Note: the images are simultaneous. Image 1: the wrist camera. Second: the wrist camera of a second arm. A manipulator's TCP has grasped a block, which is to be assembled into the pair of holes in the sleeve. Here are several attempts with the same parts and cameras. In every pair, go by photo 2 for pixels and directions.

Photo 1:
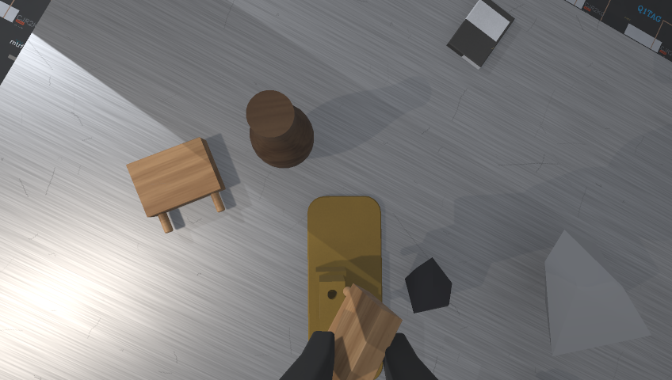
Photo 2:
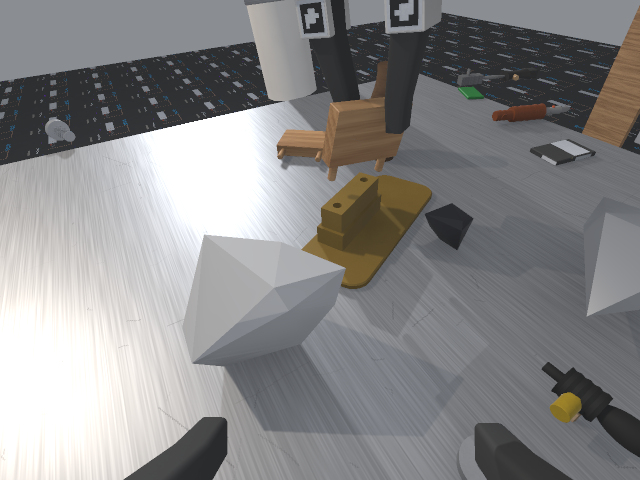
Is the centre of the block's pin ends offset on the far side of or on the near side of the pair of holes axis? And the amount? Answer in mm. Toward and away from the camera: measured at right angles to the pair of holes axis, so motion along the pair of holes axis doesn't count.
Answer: far side, 5.9 mm
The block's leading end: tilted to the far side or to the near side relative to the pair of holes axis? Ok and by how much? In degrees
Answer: far side, 6 degrees
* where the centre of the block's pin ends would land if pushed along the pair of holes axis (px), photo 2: (354, 186)
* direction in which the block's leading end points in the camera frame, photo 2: [-0.13, 0.68, 0.72]

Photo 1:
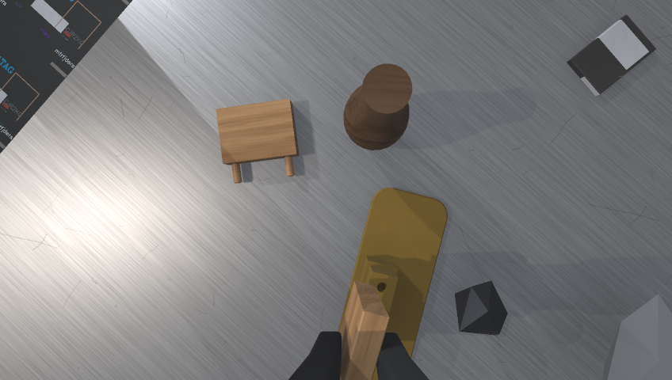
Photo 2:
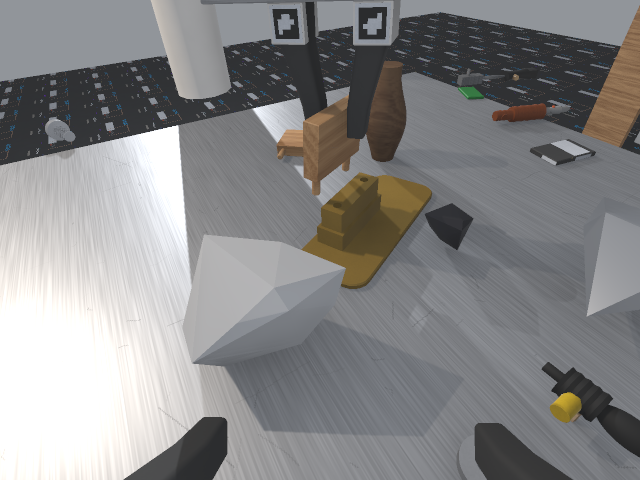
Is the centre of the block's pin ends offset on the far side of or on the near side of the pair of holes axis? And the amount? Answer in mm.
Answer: far side, 5.5 mm
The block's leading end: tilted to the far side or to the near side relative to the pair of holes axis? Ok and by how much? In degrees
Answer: far side, 2 degrees
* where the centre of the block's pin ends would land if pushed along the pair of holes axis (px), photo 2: (331, 187)
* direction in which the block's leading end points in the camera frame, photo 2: [-0.03, 0.74, 0.68]
